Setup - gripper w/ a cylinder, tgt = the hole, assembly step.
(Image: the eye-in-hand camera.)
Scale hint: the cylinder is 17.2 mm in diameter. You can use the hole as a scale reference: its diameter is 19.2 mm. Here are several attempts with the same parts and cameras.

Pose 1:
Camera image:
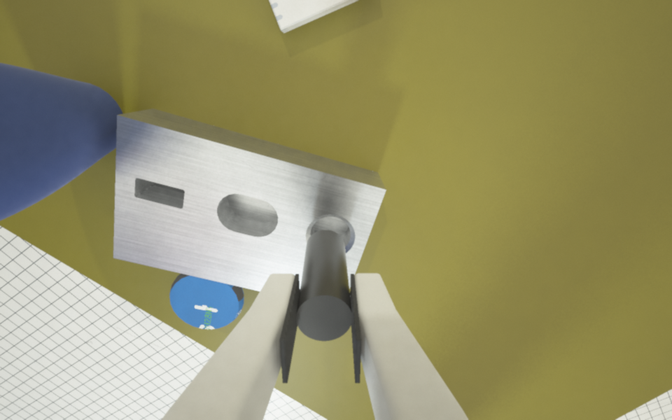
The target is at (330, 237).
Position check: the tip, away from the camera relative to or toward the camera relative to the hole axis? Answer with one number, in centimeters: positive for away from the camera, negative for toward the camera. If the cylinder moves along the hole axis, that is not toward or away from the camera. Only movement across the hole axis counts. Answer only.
0.09
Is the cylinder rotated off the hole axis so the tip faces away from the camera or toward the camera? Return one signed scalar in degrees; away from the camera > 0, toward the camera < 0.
2

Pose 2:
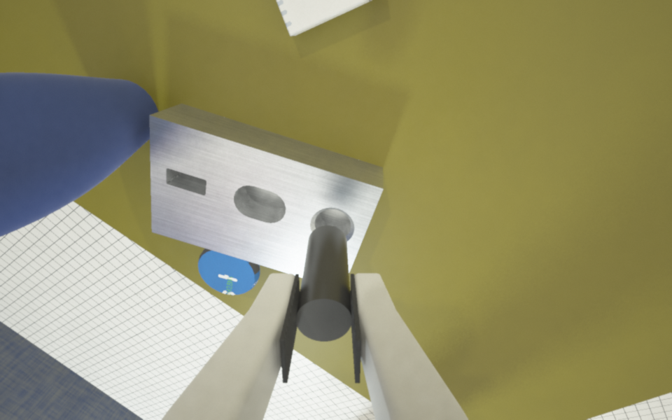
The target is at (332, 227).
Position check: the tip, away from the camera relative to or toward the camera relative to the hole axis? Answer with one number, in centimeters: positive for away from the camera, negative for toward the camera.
-0.72
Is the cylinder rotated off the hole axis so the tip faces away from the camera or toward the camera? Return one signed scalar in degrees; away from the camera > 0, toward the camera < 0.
6

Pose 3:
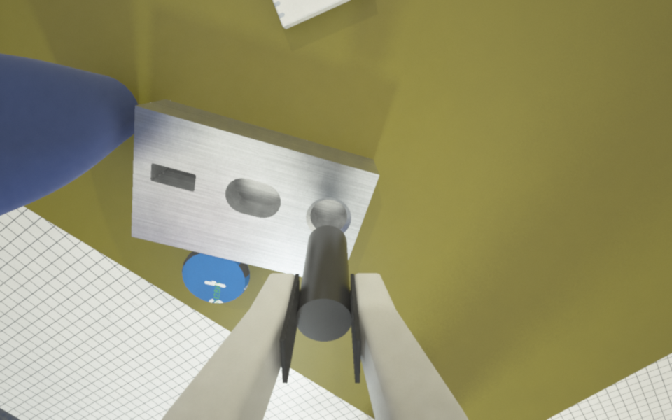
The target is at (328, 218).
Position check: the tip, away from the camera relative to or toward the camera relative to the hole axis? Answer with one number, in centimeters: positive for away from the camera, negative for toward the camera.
0.00
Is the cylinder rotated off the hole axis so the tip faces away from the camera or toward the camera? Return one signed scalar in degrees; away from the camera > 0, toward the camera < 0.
0

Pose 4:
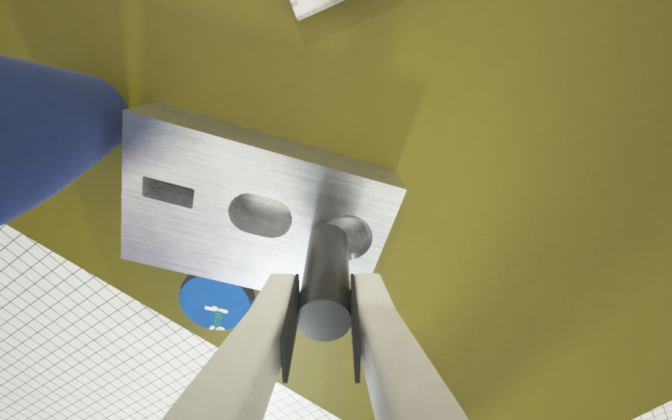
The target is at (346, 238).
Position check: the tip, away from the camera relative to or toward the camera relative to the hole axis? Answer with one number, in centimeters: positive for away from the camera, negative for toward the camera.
0.02
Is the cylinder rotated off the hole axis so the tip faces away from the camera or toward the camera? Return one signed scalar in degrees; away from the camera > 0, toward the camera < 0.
-1

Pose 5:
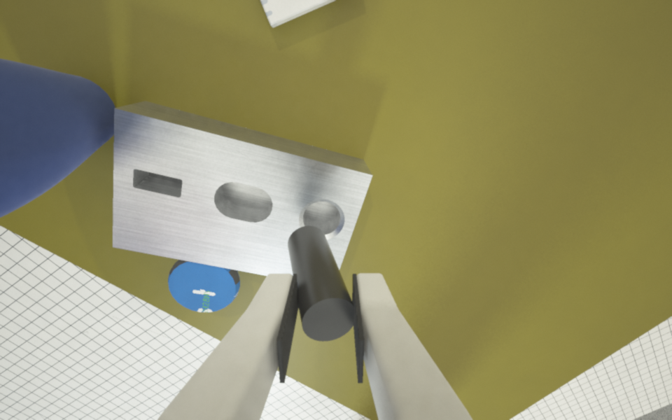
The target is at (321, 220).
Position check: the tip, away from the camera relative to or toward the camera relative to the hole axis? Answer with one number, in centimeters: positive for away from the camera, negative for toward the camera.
-0.03
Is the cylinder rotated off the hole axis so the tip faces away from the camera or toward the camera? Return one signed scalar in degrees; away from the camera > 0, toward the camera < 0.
0

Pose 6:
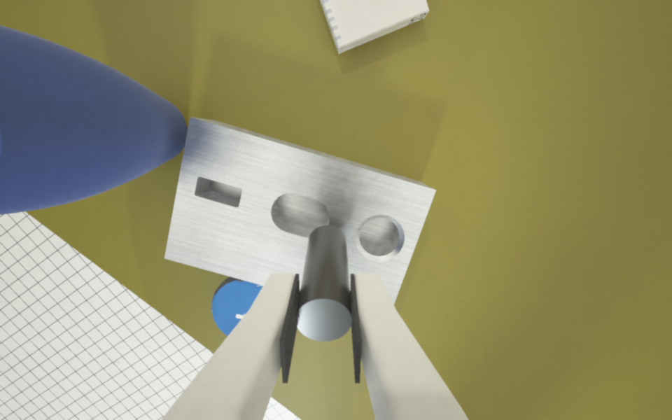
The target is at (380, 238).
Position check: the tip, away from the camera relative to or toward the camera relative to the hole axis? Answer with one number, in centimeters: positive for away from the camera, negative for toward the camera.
-0.47
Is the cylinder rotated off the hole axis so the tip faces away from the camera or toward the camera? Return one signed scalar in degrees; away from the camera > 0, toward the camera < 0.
-12
